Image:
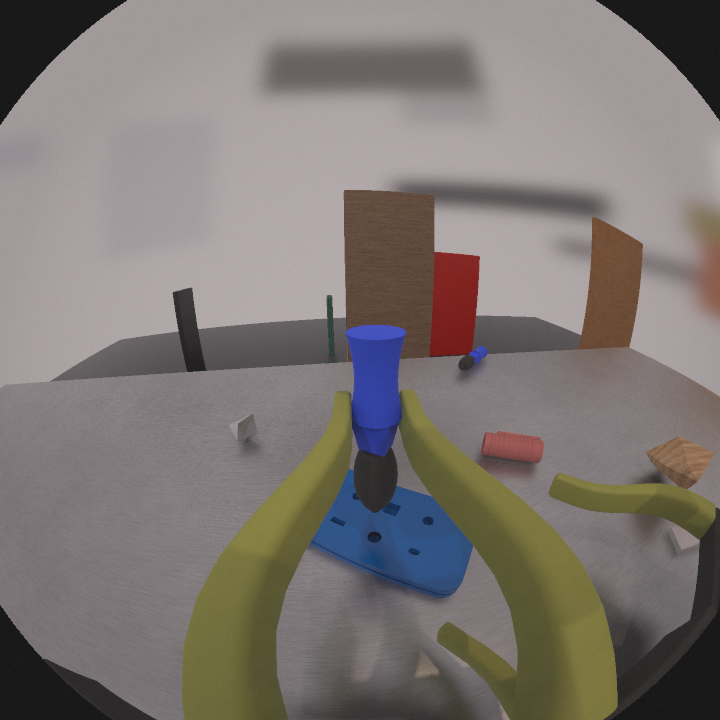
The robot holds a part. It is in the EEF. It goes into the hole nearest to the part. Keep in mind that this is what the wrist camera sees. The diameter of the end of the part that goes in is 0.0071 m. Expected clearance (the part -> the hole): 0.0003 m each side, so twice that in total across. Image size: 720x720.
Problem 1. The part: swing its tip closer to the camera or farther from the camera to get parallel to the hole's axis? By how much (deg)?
1 degree farther
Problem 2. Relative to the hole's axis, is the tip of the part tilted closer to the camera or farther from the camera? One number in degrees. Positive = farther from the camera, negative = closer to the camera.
-1
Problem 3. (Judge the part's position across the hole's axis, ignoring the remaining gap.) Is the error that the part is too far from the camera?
Yes
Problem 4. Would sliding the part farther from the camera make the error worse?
Yes
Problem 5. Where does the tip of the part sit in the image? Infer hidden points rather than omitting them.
(375, 509)
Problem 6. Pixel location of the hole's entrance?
(374, 537)
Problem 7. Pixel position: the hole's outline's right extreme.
(381, 537)
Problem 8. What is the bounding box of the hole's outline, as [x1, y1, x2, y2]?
[367, 531, 381, 542]
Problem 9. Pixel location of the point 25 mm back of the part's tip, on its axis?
(375, 474)
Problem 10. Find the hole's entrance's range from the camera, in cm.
15.8 cm
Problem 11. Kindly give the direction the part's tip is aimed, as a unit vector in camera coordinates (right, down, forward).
[0.02, 0.93, 0.36]
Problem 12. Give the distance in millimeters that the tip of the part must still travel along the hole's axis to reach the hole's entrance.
23.9 mm
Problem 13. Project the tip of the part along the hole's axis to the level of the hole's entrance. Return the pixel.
(374, 533)
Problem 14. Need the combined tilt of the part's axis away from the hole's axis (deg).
1
